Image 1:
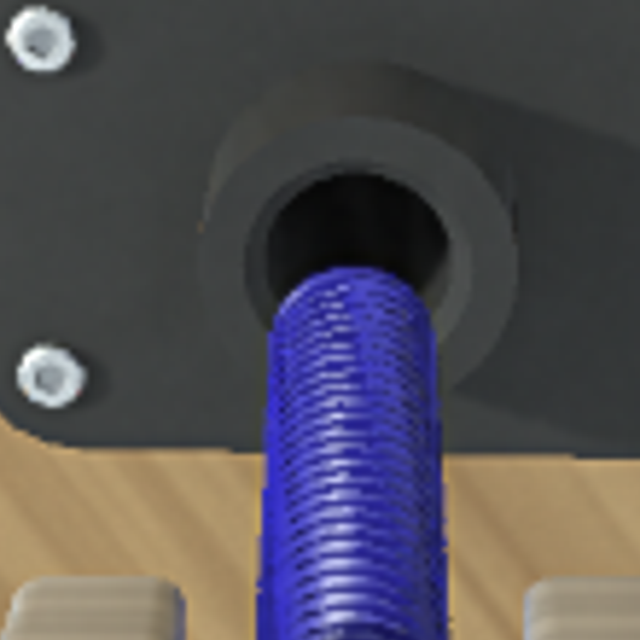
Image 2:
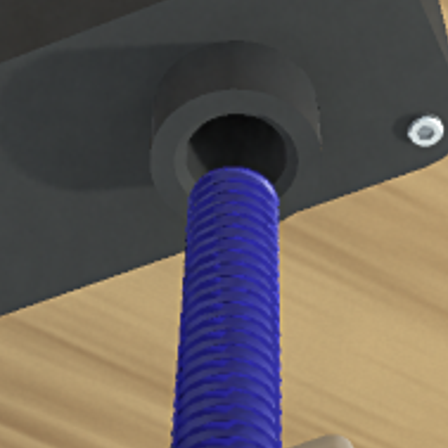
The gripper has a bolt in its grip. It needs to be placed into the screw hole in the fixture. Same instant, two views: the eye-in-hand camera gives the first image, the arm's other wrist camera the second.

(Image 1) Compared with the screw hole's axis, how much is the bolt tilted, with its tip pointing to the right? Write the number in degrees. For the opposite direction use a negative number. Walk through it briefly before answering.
Tip at (353, 340)
30 mm back along its center line: (353, 567)
If it were straight, that would be at (339, 560)
The difference has a component of 13.9 px to the right
At about 19.1 px/mm, that's 13.9 / 19.1 = 0.7 mm
Its rear end leans asin(0.7 / 30) = 1° that way, so its tip points to the left
So: -1

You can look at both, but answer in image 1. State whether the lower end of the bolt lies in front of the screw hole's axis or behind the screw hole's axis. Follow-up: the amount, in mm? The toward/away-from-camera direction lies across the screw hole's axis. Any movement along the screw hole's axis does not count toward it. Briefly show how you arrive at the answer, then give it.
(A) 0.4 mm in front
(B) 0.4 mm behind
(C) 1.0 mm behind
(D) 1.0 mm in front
Image 1: tip at (353, 340), screw hole at (357, 268)
Image 2: tip at (233, 201), screw hole at (236, 162)
Let g be the gap along the axis, d the offset away from image 1's camera, and s the offset to the right in image 1
s ≈ 0.0 mm
In image 1 it looks 4.2 mm out along the axis: 0.37 g + 0.93 d = 4.2
In image 2 it looks 4.2 mm out along the axis: 0.57 g - 0.77 d + 0.27 s = 4.2
Solving: g = 8.8 mm, d = 1.0 mm
So: C
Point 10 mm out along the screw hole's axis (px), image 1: (353, 331)
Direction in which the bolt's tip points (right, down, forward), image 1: [-0.02, -0.44, 0.90]
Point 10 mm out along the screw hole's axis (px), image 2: (237, 216)
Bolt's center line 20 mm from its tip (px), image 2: (229, 323)
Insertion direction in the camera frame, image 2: [0.00, -0.47, 0.88]
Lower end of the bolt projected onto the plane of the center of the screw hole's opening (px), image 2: (232, 155)
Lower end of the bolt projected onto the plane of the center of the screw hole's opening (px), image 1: (357, 284)

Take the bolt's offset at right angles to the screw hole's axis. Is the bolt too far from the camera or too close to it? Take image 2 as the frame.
Too close to the camera, by 1.0 mm.

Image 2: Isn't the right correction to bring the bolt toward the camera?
No
